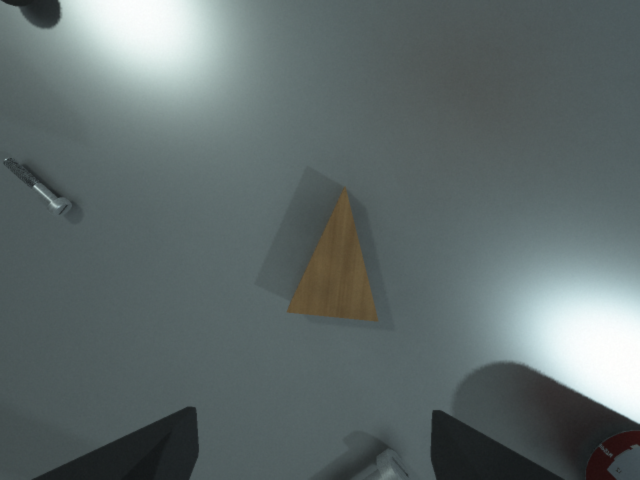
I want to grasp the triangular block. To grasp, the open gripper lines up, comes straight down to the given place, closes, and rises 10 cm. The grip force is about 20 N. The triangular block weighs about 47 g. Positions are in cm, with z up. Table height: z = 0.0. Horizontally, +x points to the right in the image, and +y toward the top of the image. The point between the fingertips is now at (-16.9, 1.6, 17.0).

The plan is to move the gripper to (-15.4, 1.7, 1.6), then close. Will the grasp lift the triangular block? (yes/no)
no

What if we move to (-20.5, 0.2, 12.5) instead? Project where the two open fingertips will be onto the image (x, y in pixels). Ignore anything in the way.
(157, 386) and (313, 388)

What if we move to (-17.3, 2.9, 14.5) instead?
(212, 348) and (399, 350)

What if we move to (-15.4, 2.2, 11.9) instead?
(277, 337) and (432, 338)

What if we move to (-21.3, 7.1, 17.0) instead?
(28, 240) and (272, 239)
